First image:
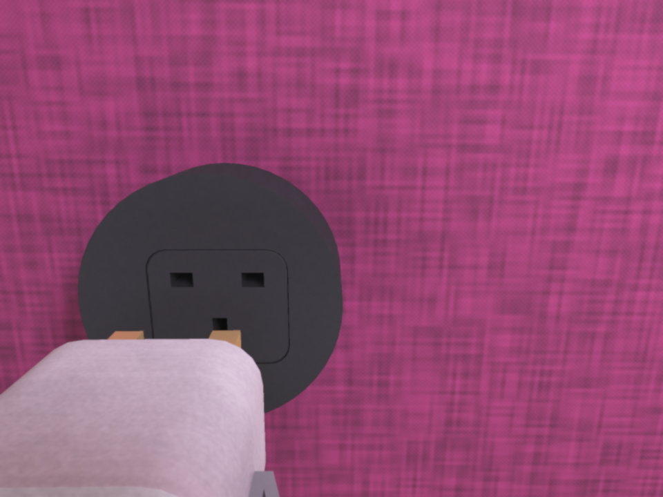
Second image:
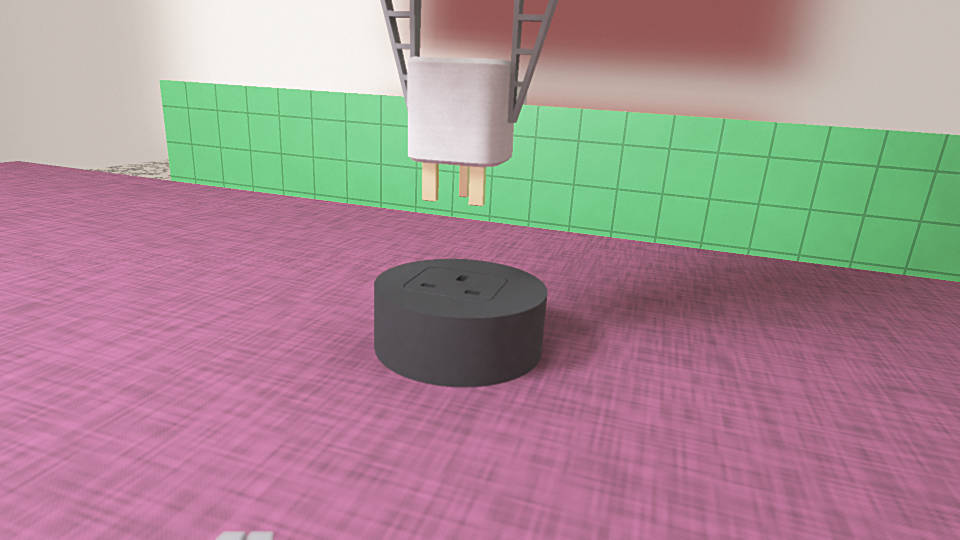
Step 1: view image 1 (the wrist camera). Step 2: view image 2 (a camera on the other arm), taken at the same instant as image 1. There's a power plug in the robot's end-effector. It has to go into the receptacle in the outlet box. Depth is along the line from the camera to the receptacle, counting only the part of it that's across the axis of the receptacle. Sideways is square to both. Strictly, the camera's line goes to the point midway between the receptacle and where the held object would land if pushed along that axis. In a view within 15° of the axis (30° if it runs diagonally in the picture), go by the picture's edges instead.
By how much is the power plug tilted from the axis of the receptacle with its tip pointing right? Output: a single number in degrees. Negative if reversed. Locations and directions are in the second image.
1

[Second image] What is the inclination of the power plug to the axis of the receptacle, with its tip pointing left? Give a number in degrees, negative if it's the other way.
-1

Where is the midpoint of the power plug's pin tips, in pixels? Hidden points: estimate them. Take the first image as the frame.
[182, 375]

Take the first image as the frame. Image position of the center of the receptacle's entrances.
[219, 308]

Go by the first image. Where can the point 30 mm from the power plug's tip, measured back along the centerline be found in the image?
[135, 460]

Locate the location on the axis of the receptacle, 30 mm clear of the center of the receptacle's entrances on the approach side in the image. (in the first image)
[193, 353]

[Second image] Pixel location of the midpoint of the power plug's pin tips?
[460, 198]

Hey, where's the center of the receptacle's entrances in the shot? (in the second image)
[457, 282]

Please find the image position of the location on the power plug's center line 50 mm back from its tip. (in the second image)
[462, 84]

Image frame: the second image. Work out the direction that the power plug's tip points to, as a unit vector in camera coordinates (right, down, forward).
[-0.03, 0.94, 0.33]

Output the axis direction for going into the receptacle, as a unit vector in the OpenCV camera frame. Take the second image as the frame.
[-0.06, 0.95, 0.32]

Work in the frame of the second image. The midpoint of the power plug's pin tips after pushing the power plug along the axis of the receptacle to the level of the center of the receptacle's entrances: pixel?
[456, 282]

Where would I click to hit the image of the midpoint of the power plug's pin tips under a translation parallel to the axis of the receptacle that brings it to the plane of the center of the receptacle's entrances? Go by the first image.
[219, 308]
